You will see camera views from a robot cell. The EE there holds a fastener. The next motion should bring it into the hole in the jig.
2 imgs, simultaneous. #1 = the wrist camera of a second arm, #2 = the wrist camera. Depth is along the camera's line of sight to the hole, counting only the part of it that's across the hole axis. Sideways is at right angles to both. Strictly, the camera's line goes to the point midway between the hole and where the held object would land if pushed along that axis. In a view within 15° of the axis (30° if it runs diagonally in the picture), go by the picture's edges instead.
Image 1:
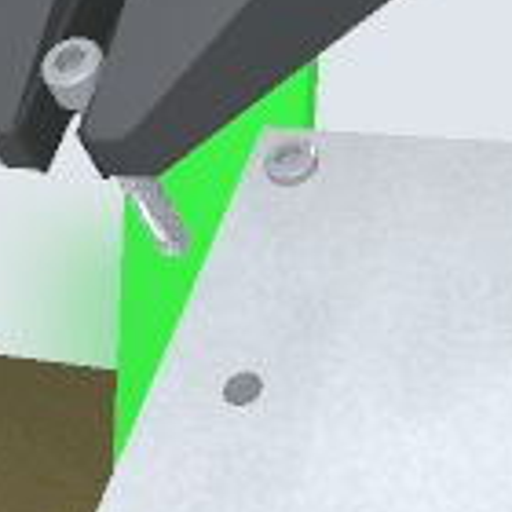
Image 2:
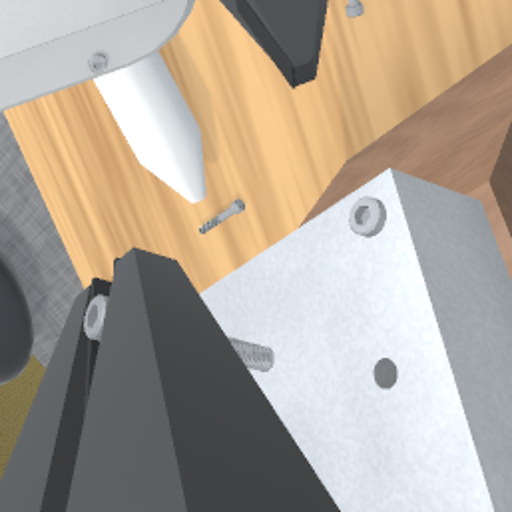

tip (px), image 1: (174, 243)
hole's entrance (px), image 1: (242, 388)
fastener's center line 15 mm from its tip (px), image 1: (110, 131)
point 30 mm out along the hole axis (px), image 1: (138, 182)
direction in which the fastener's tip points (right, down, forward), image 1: [0.24, 0.49, 0.84]
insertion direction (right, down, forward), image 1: [0.23, 0.55, 0.80]
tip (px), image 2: (267, 359)
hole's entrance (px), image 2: (385, 373)
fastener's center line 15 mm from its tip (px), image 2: (158, 332)
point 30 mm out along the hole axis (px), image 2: (200, 340)
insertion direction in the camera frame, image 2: [0.86, 0.26, 0.44]
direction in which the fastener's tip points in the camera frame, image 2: [0.87, 0.31, 0.39]
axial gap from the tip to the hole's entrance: 20.9 mm
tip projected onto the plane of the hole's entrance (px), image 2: (390, 381)
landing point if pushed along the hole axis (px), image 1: (242, 378)

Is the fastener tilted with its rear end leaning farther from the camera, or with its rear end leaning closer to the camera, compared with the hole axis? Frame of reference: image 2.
farther

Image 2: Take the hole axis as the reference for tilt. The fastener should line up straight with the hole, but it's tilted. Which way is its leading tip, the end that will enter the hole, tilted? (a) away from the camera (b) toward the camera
b

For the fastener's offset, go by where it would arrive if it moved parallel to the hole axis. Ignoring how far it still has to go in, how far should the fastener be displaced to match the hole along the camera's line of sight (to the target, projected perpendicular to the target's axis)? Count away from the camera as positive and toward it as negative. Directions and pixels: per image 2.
+0.9 mm

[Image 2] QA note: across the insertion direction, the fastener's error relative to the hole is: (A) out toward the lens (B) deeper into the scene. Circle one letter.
A

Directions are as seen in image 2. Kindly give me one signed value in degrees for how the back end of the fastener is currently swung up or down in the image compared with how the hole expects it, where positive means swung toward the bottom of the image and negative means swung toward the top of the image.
-3°

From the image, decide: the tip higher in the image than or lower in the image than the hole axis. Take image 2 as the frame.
lower

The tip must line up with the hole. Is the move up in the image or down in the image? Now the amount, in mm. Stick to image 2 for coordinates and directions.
0.8 mm up

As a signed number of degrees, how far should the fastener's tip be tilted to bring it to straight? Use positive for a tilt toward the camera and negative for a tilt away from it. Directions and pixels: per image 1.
+4°

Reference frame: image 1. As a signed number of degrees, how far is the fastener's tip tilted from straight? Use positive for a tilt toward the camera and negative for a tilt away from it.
-4°
